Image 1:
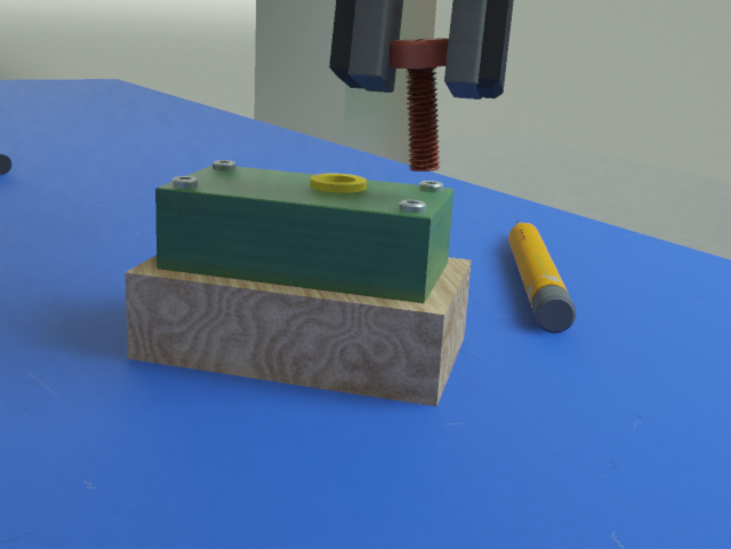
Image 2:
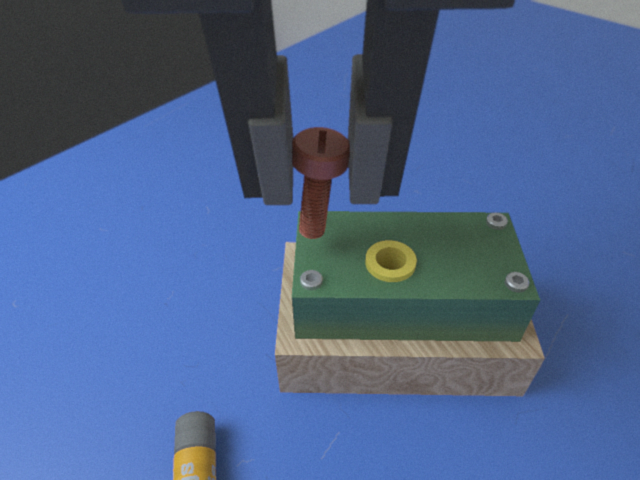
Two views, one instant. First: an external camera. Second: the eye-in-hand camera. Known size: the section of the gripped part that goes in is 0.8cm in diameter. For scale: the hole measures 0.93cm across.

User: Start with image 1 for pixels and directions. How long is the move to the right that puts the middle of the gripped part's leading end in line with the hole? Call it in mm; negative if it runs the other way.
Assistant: -21.9
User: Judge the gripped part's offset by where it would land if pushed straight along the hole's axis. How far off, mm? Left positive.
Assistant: -21.9 mm
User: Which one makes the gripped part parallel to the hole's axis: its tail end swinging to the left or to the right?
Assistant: right
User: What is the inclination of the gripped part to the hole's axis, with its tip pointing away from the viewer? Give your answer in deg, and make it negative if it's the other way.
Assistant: -1
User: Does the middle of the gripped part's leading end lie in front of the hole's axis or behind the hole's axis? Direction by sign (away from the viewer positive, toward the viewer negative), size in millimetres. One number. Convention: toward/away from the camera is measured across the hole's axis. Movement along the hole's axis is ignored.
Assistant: -10.5
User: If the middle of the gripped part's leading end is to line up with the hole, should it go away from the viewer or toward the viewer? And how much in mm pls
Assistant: 10.5 mm away
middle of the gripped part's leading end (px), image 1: (424, 169)
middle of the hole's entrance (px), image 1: (338, 178)
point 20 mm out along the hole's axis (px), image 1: (342, 102)
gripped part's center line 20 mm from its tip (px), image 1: (421, 87)
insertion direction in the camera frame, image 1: [-0.05, 0.95, 0.30]
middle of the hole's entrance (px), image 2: (391, 258)
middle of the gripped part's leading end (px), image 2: (311, 230)
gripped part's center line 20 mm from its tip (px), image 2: (318, 177)
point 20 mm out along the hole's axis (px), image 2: (397, 207)
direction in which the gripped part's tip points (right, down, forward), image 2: [-0.09, 0.71, 0.70]
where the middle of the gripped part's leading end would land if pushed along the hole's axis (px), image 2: (312, 244)
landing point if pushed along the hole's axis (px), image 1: (422, 192)
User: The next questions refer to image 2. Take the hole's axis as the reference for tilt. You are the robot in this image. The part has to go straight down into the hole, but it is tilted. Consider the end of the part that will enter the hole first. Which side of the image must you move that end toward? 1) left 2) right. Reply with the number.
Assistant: 2
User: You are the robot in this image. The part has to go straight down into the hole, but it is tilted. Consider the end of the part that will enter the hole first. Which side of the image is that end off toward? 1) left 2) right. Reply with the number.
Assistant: 1
